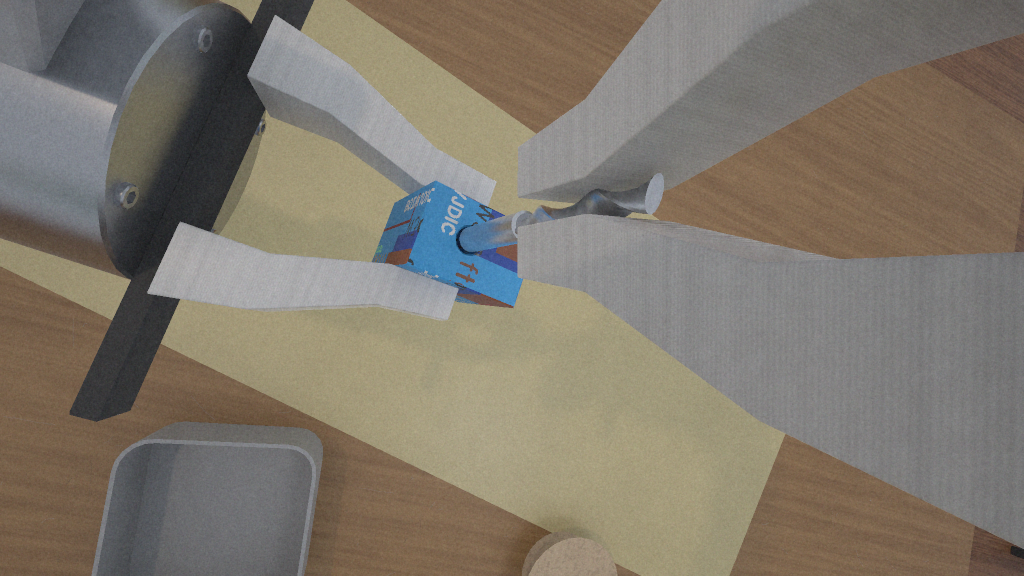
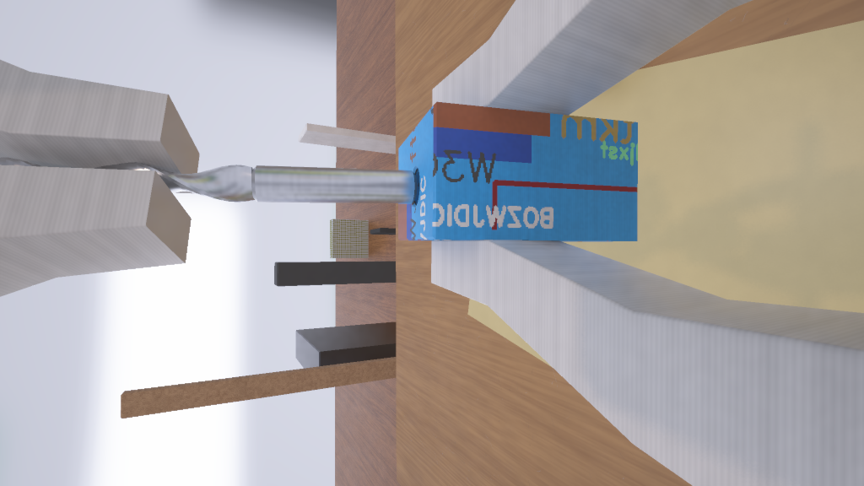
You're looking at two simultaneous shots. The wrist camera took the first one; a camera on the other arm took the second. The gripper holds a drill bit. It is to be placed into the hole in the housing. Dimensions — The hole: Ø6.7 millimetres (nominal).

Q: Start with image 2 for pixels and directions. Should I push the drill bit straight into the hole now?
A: Yes. It's lined up and straight, so slide it straight in.
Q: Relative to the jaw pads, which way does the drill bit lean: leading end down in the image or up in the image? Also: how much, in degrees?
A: Up, 1°
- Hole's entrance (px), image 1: (469, 240)
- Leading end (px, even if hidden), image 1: (470, 239)
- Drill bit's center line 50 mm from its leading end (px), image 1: (607, 205)
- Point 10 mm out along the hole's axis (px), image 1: (488, 237)
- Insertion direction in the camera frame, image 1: [-0.47, -0.01, 0.88]
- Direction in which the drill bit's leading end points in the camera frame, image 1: [-0.47, 0.01, 0.88]
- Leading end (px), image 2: (414, 187)
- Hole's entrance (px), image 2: (415, 186)
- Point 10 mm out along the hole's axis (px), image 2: (358, 184)
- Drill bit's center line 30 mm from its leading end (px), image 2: (231, 183)
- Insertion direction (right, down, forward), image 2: [0.97, 0.01, 0.26]
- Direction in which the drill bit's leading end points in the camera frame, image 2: [0.96, -0.02, 0.27]
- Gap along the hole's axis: 0.2 mm
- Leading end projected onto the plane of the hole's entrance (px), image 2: (415, 187)
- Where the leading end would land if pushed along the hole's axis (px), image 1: (469, 239)
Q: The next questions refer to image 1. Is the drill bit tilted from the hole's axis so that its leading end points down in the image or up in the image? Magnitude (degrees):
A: Down, 1°
